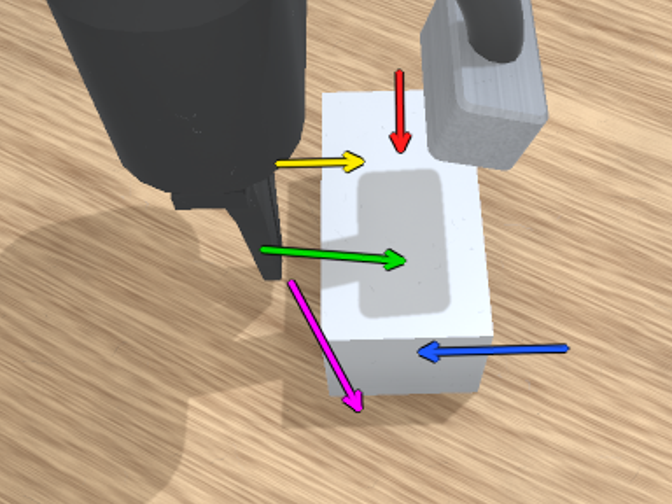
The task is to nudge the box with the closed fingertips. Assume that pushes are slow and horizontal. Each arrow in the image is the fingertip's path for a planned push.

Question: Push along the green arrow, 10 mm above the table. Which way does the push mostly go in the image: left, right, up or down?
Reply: right

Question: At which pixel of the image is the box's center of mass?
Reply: (399, 241)

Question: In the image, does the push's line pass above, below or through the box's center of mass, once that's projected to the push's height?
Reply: Through it

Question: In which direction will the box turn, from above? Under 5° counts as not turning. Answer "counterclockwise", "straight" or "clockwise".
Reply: straight
